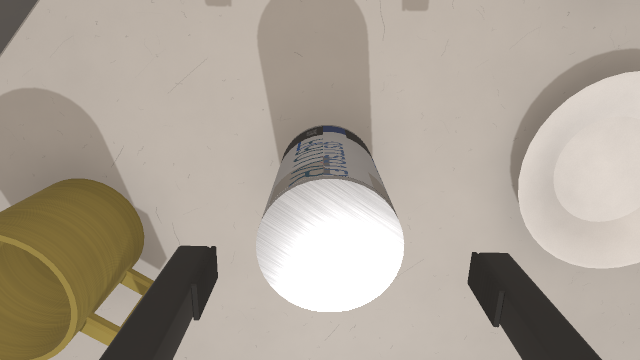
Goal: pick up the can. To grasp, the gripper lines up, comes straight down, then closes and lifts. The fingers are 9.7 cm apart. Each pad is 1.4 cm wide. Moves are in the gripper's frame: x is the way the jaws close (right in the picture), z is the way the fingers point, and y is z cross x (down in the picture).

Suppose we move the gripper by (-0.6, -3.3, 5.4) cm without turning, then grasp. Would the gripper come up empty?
Yes.

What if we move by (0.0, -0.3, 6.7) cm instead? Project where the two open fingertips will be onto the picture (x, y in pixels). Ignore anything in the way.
(246, 194) and (428, 198)

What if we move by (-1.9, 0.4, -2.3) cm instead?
(144, 306) and (432, 312)
